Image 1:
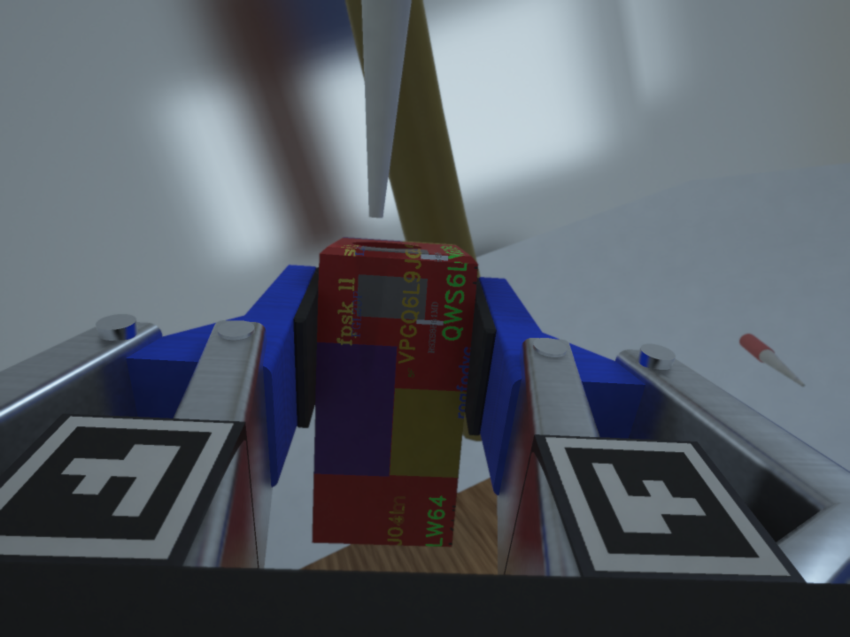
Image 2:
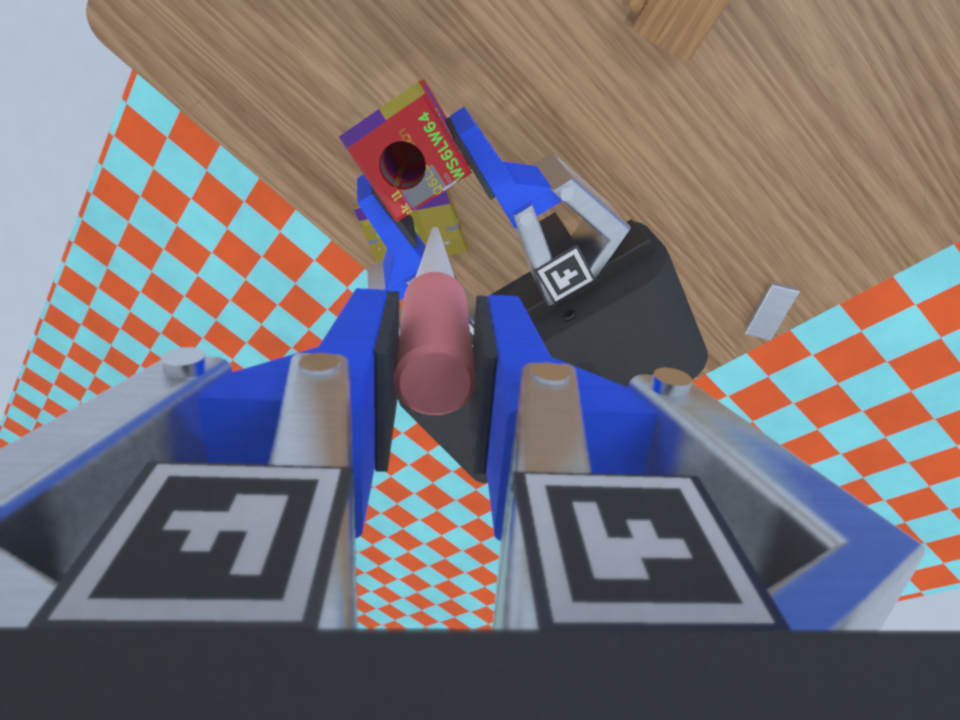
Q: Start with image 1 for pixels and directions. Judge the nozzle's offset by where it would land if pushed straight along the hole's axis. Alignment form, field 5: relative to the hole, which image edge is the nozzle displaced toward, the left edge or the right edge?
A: Left edge

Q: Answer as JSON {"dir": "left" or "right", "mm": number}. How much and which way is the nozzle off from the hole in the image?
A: {"dir": "left", "mm": 2.2}

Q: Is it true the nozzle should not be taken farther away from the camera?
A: No
